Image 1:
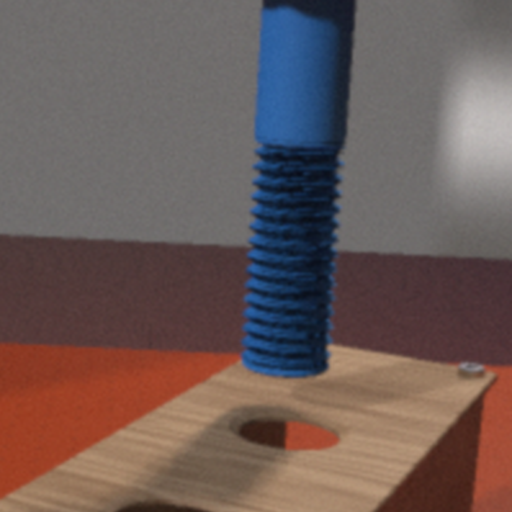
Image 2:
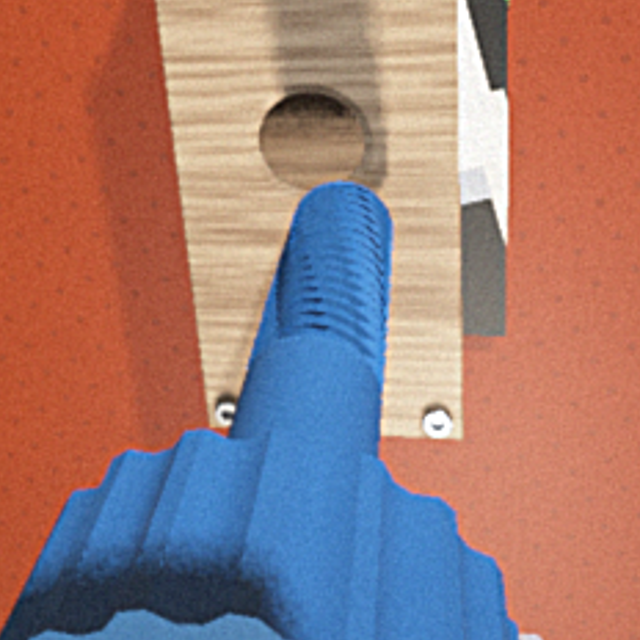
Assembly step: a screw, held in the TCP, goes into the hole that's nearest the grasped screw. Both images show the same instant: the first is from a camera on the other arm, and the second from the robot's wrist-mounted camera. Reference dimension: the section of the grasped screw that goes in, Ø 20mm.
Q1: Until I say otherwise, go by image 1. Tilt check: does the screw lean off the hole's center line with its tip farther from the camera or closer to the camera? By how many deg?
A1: closer, 1 deg
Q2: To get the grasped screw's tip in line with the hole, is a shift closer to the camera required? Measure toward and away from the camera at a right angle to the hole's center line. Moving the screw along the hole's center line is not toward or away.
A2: yes
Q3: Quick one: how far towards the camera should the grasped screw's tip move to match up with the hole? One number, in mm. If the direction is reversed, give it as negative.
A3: +14.8
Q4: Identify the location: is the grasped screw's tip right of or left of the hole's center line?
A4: left
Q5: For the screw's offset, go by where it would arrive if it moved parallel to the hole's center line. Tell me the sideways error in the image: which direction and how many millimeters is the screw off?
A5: Left, 1.9 mm
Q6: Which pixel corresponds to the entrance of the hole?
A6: (289,429)
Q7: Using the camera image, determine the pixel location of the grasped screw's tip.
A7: (284,366)
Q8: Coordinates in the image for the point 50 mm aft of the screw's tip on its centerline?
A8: (300,138)
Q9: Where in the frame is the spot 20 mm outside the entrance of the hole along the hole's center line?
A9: (296,336)
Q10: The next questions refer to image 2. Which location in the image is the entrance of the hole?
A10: (309,144)
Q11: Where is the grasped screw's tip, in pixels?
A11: (342,225)
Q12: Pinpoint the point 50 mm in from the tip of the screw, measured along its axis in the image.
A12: (311,397)
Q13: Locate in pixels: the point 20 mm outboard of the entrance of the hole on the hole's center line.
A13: (294,185)
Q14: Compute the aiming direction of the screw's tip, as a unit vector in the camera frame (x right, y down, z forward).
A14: [0.15, -0.34, 0.93]
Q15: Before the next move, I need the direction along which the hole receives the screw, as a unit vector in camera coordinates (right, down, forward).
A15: [0.16, -0.32, 0.93]
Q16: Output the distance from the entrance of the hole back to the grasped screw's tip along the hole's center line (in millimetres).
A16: 9.2 mm
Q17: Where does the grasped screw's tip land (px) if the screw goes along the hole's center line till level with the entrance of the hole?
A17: (347,204)
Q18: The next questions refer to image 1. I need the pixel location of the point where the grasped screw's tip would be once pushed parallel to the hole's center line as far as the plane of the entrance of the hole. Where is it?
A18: (281,406)
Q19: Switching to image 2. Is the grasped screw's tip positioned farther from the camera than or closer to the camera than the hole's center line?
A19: farther
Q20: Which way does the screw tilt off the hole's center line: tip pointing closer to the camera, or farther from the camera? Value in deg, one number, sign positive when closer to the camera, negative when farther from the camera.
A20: +1
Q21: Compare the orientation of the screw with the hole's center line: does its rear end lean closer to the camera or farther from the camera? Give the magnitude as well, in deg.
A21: farther, 1 deg
